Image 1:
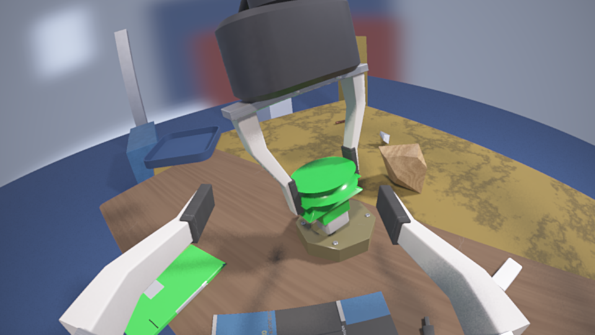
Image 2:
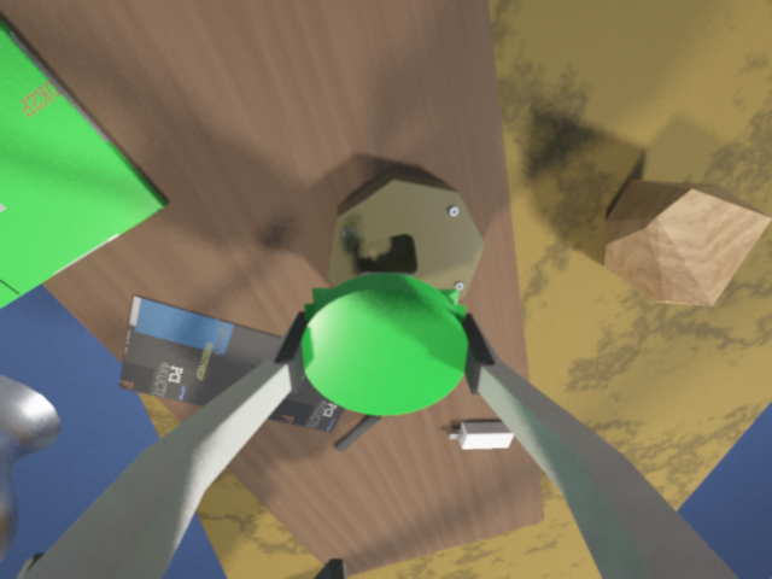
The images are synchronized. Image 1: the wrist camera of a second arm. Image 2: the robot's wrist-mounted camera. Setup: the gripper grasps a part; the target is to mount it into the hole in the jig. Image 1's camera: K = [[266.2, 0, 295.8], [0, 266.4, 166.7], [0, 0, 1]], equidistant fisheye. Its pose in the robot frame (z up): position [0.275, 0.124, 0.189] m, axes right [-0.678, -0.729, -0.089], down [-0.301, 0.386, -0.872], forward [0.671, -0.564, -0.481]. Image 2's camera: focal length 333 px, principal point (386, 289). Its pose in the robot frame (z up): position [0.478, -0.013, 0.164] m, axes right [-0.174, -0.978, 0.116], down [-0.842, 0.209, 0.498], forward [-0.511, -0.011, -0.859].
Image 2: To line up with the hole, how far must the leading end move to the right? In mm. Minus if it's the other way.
4.1
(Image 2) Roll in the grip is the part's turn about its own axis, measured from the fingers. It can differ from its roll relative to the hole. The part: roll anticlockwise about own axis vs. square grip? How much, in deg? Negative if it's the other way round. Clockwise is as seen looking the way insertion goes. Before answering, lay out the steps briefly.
Across its leading end, its midline runs from (360, 289) to (410, 289)
Square in the fingers, that would run from (360, 289) to (410, 289)
So it's rolled about 0°
So: 0
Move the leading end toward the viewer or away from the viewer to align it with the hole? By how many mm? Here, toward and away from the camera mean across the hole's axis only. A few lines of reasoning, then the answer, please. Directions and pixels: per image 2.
Image 2: leading end at (385, 289), hole at (386, 259)
Image 1: leading end at (333, 223), hole at (327, 223)
Let g be the gap along the axis, d the offset away from image 2's camera, and s the offset to the right in image 2
s ≈ -4.1 mm
In image 2 it looks 13.6 mm out along the axis: 0.44 g + 0.9 d + 0.03 s = 13.6
In image 1 it looks -0.2 mm out along the axis: 0.75 g - 0.43 d + 0.5 s = -0.2
Solving: g = 8.8 mm, d = 11.0 mm
So: 11.0 mm toward
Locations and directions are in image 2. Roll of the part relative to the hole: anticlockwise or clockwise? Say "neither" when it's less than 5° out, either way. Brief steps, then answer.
Across its leading end, its midline runs from (360, 289) to (410, 289)
Matched to the hole, that would run from (360, 293) to (410, 285)
So it's rolled about 11° clockwise
So: Clockwise
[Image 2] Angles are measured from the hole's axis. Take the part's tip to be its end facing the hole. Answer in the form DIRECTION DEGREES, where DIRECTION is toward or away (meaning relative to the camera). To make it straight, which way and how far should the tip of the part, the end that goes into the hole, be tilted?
toward 7
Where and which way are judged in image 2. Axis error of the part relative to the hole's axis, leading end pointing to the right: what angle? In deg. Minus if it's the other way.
5
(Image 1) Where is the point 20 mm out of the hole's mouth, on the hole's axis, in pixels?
(326, 207)
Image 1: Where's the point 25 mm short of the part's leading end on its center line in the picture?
(328, 202)
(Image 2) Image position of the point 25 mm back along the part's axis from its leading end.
(385, 314)
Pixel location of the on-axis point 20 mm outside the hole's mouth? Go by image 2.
(391, 278)
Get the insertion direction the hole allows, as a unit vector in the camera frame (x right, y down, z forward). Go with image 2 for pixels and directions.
[-0.12, -0.50, 0.86]
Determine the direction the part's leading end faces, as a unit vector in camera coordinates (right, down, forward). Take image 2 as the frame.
[0.00, -0.42, 0.91]
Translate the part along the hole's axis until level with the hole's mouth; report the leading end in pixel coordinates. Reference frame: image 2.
(383, 280)
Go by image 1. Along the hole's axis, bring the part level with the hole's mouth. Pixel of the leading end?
(333, 230)
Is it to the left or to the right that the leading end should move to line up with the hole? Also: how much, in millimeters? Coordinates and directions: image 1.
5.9 mm left
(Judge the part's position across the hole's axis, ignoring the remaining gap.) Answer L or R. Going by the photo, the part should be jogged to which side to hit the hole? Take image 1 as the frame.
L
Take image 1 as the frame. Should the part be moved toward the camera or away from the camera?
away from the camera
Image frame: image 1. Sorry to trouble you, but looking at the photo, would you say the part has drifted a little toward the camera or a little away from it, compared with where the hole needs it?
toward
